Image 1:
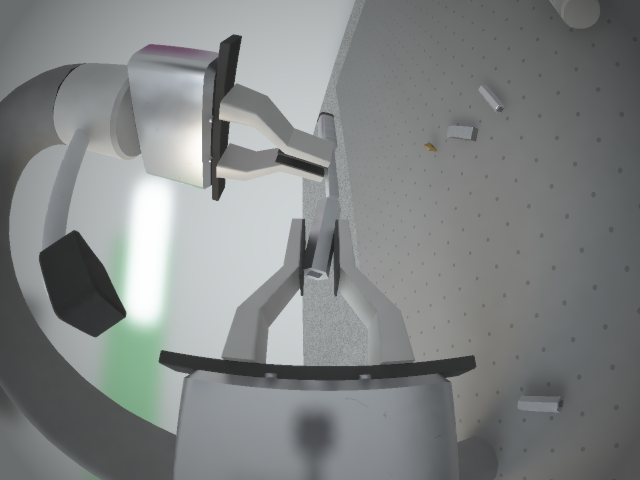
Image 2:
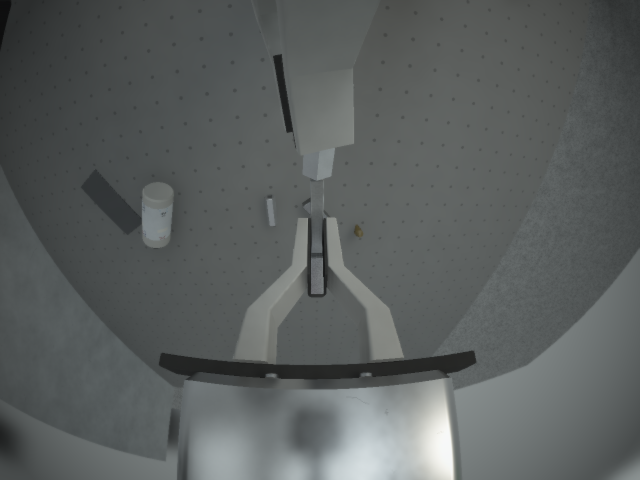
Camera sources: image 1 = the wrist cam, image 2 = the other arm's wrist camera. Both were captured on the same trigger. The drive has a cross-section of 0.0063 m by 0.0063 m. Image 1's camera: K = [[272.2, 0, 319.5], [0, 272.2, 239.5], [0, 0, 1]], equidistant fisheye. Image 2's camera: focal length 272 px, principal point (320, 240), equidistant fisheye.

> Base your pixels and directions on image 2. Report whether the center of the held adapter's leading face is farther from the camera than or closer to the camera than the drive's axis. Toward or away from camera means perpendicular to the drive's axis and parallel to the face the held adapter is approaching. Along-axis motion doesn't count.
Closer
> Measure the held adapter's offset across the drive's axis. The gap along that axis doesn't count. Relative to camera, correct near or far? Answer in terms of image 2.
Far
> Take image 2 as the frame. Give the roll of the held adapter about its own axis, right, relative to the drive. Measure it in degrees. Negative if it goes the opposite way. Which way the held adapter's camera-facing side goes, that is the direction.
-1.1
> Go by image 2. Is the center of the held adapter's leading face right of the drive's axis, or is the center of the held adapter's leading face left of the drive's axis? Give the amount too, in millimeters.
Left, 0.1 mm
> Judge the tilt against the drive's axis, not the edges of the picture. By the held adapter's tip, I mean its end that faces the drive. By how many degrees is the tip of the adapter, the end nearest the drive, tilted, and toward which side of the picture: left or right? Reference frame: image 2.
3.6° to the left
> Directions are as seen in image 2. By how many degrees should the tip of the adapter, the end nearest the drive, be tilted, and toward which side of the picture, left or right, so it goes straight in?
3.6° to the right
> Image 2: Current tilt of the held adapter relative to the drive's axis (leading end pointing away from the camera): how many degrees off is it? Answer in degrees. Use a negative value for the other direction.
+12.2
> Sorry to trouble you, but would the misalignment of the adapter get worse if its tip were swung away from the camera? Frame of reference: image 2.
Yes
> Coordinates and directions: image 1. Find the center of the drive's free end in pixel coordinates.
(332, 200)
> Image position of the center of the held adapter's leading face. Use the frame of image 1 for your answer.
(329, 204)
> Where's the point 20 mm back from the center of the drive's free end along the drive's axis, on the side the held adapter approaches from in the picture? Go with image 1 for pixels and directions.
(335, 228)
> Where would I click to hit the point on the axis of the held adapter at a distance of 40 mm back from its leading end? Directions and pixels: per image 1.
(316, 265)
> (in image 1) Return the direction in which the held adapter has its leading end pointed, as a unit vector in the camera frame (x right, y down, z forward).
[0.18, -0.84, 0.51]
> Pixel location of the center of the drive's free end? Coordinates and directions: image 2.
(317, 176)
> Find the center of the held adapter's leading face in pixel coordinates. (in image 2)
(317, 170)
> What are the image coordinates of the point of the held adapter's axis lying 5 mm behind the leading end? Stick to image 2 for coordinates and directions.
(317, 162)
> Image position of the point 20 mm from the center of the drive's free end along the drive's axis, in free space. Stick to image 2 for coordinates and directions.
(317, 136)
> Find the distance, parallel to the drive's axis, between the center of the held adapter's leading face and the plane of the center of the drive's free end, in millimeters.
4.1 mm
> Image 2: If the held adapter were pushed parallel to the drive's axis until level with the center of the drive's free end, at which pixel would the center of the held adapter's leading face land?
(316, 178)
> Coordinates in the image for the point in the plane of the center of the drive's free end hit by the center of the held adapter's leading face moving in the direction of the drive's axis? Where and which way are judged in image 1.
(329, 199)
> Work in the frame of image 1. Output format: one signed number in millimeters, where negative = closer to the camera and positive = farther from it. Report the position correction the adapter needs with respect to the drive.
1.0
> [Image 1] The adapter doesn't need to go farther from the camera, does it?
Yes, it does.
